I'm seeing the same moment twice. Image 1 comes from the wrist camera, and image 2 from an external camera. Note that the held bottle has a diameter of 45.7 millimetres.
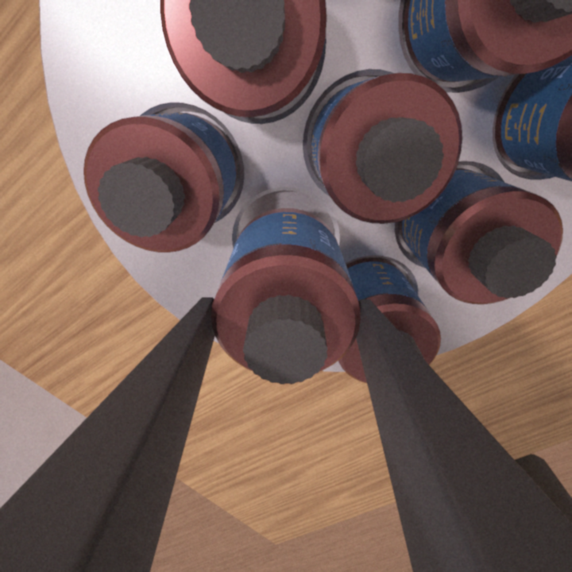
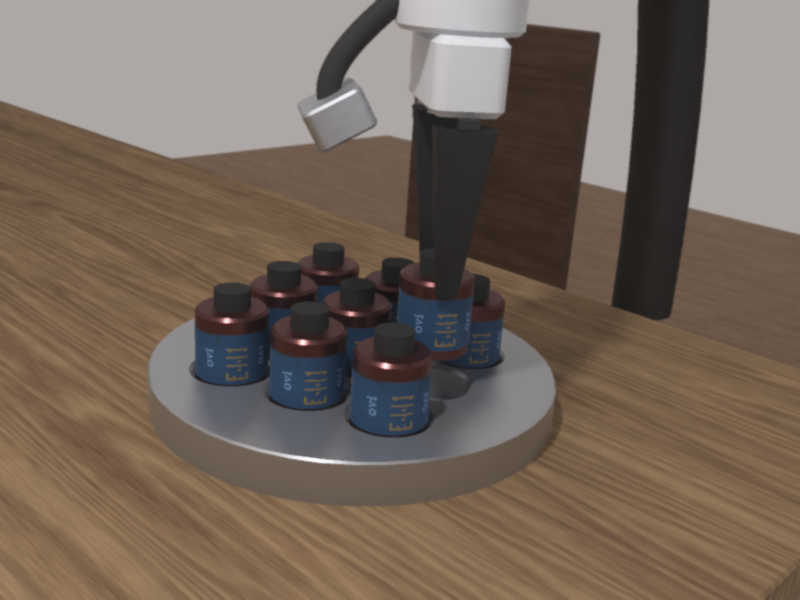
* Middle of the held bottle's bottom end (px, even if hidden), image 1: [286, 258]
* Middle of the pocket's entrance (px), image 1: [285, 241]
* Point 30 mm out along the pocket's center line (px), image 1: [285, 268]
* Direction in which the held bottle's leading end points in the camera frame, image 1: [0.01, -0.49, 0.87]
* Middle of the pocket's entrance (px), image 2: [430, 381]
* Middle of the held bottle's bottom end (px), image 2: [431, 348]
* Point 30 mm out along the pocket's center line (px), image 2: [434, 338]
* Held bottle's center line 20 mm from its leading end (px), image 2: [433, 318]
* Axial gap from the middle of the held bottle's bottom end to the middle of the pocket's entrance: 23 mm
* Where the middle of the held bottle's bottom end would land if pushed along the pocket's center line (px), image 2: [428, 381]
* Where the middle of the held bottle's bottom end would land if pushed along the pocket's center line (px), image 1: [286, 239]

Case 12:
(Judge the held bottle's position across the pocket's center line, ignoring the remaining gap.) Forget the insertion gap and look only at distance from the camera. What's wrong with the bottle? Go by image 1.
Too close to the camera.

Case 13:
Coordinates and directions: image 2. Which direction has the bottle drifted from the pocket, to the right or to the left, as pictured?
It has drifted to the left.
